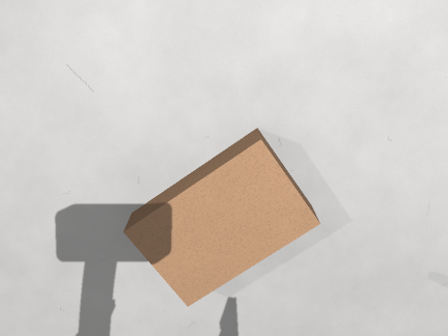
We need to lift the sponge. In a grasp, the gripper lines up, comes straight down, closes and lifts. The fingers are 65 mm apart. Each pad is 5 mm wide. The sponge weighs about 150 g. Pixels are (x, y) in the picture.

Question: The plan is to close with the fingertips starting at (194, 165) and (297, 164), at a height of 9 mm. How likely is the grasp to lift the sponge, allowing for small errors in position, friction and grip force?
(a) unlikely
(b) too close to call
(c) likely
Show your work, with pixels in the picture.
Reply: Way in: clear.
The fingers overlap it by 19 mm from their tips.
They meet a corner or a slope.
That's too steep for friction to hold.
Answer: a
